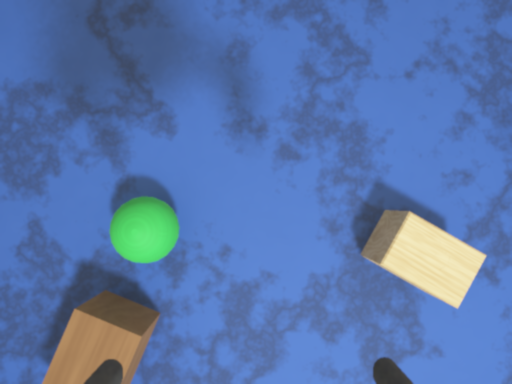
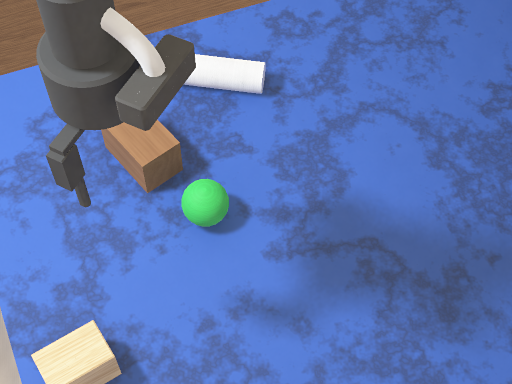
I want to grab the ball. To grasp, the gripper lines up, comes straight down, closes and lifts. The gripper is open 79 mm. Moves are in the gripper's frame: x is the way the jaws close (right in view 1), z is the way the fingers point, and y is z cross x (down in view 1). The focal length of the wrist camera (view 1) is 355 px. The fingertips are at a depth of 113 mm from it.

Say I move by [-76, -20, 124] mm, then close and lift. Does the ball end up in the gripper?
No
